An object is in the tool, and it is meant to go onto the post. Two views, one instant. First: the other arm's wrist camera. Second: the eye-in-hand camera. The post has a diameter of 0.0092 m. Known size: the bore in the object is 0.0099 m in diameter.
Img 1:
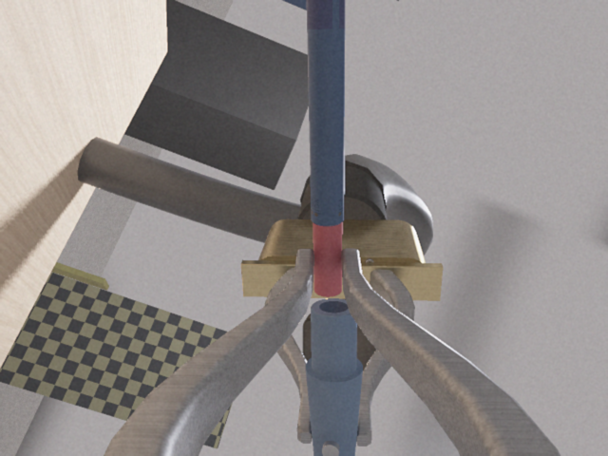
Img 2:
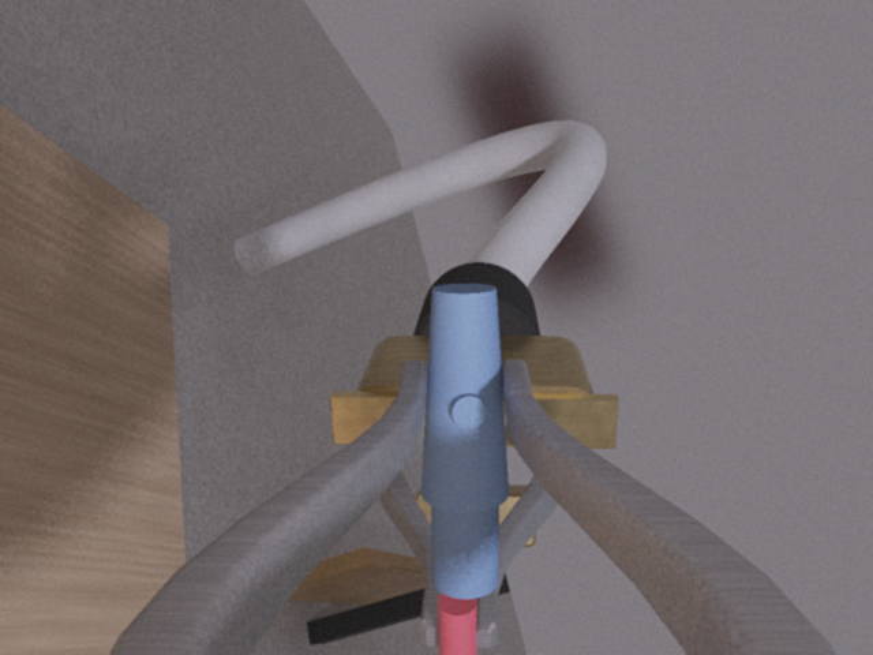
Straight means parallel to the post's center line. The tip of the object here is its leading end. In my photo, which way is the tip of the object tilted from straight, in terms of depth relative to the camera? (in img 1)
Away from the camera

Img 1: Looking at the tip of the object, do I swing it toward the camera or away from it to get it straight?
Toward

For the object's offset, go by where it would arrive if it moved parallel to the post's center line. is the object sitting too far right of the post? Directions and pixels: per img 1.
yes
